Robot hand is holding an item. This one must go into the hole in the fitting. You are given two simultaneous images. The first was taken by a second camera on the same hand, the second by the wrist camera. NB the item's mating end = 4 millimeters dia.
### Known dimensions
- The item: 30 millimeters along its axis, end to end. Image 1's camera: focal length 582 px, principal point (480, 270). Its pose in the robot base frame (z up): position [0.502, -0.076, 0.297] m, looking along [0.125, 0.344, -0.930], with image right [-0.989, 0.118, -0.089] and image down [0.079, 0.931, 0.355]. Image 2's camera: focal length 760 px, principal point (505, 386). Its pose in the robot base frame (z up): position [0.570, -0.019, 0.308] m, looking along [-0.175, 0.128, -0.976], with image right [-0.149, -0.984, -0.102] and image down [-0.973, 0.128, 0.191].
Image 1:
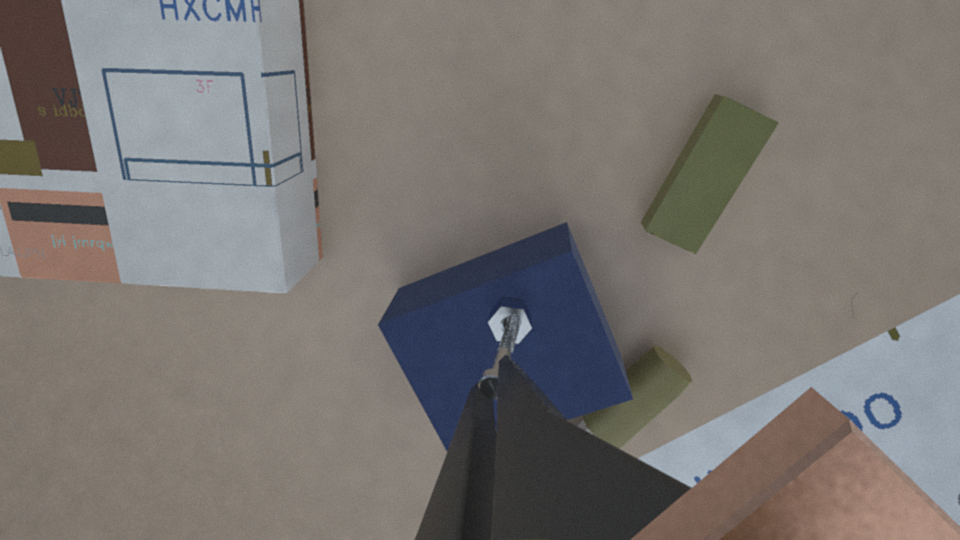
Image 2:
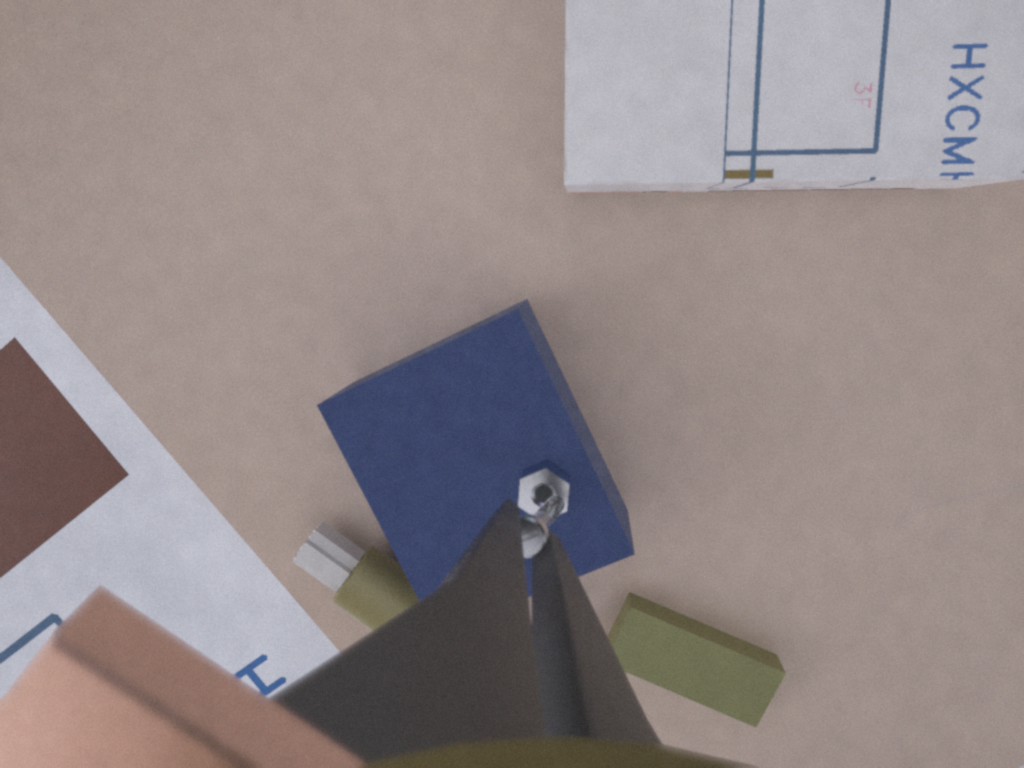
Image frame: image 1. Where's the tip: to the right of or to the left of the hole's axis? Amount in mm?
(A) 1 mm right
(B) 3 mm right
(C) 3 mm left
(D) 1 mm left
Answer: A
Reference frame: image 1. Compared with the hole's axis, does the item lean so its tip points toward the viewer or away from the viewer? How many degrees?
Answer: Toward, 9 degrees
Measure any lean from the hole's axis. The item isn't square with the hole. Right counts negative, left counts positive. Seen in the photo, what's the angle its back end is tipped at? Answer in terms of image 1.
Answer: 7°
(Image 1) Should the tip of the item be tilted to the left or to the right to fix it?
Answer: The tip should be tilted to the left.
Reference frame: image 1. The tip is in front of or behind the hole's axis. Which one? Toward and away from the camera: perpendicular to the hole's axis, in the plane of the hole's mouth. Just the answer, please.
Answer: In front
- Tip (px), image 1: (515, 318)
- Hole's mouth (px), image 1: (509, 325)
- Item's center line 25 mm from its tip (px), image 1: (497, 375)
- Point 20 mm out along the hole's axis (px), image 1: (506, 360)
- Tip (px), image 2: (556, 504)
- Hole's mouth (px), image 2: (543, 495)
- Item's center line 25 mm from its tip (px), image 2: (531, 531)
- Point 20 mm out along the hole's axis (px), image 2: (538, 529)
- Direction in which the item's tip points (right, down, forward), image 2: [0.26, -0.06, 0.97]
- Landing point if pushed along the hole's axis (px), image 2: (556, 501)
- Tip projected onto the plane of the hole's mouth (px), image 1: (515, 316)
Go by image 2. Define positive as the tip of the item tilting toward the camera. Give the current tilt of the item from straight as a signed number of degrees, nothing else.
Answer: -6
